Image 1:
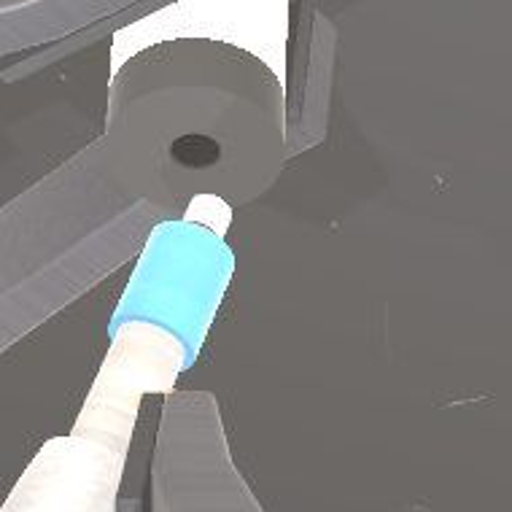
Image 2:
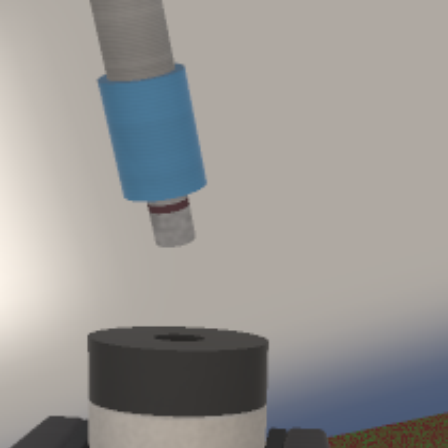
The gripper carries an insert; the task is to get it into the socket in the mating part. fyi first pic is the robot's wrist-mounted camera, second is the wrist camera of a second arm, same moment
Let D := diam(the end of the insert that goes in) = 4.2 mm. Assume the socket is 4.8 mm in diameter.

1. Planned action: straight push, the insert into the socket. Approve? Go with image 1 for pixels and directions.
No. Tilt the insert's rear end 18° right and 2° closer to the camera, pivoting on its tip. Shift the insert 1.9 mm left and 2.8 mm farther from the camera. Then guide it straight in.
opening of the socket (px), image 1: (195, 152)
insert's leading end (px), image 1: (211, 208)
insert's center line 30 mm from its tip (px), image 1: (100, 459)
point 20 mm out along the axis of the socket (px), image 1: (189, 309)
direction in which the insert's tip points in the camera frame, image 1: [0.31, -0.84, 0.44]
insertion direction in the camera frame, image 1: [0.00, -0.88, 0.48]
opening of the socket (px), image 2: (179, 337)
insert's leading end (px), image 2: (176, 240)
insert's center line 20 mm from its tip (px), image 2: (134, 40)
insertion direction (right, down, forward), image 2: [-0.05, 0.96, 0.26]
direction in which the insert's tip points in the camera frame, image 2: [0.12, 0.85, 0.51]
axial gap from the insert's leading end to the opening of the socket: 9.7 mm
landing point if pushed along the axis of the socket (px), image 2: (175, 333)
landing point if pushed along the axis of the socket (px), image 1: (214, 134)

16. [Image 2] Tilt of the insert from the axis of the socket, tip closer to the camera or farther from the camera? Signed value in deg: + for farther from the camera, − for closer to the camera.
14

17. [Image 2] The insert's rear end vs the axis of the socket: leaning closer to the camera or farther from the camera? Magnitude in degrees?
closer, 14°

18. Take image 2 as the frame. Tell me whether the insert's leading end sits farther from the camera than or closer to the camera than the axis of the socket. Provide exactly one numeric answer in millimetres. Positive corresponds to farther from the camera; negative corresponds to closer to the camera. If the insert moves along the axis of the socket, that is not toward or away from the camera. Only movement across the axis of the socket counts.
3.3
